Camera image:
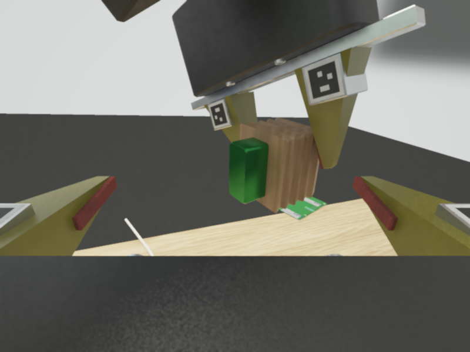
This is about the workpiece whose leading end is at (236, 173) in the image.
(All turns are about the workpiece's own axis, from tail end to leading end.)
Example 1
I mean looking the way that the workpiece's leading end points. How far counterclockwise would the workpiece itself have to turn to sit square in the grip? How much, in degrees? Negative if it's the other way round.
-22
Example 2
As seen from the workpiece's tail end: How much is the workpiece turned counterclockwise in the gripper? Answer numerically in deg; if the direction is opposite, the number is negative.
22
